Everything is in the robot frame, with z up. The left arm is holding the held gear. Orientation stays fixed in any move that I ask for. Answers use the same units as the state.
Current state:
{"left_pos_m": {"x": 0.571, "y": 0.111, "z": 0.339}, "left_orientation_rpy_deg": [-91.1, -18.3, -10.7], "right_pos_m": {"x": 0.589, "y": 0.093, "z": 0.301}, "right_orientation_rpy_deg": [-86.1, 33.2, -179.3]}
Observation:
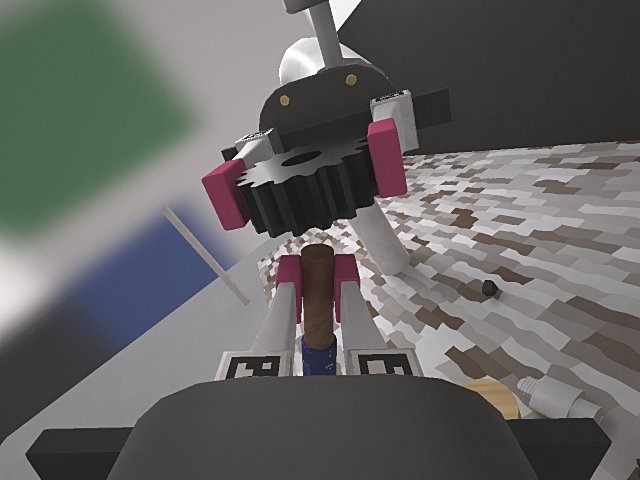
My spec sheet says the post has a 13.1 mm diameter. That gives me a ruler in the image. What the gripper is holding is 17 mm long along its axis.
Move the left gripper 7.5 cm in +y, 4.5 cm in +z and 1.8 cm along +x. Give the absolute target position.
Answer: {"x": 0.589, "y": 0.186, "z": 0.384}
